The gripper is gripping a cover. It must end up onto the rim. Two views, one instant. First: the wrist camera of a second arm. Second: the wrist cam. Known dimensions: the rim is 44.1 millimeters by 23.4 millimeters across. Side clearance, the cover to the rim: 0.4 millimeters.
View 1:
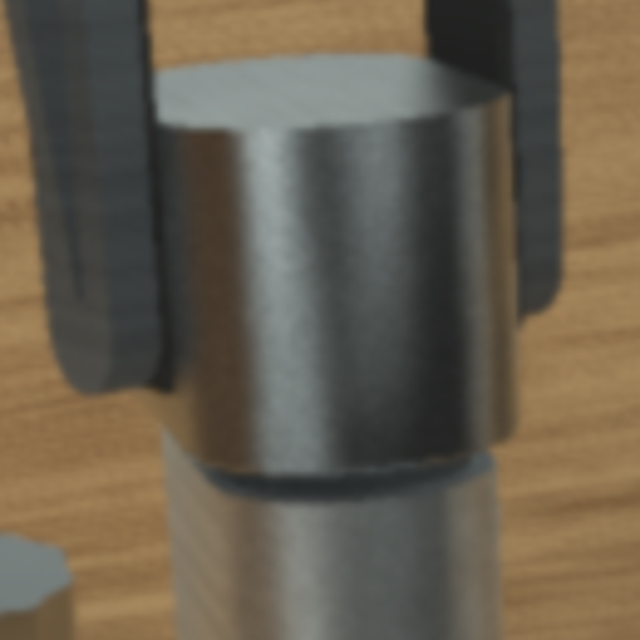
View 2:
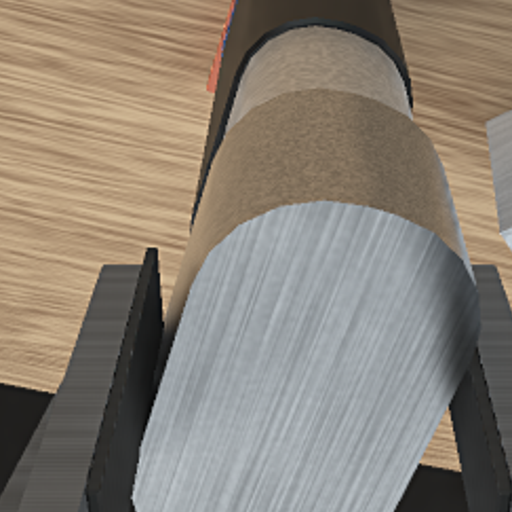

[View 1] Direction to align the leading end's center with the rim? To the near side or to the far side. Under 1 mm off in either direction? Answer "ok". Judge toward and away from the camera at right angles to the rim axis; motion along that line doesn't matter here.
ok
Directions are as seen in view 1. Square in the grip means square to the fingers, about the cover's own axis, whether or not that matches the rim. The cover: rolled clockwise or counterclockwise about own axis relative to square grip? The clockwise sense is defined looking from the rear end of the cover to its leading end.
clockwise
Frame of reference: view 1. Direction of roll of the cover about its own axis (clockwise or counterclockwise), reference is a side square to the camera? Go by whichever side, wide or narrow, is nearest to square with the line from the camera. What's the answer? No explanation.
counterclockwise
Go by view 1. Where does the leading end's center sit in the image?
[319, 406]
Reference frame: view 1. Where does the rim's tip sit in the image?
[320, 438]
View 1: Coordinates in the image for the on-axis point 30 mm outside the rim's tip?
[299, 82]
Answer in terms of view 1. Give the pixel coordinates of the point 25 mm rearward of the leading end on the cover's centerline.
[301, 110]
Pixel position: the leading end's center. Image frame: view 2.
[296, 275]
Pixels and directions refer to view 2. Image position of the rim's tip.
[296, 263]
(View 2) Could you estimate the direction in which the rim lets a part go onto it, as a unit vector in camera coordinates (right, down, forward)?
[0.00, -0.54, 0.84]
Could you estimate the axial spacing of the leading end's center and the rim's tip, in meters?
0.003 m
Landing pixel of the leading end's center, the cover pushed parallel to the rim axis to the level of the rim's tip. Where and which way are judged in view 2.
[296, 263]
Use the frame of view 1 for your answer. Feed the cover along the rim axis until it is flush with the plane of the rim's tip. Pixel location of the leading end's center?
[321, 438]
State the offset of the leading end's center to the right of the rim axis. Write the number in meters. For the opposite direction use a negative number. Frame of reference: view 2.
0.000
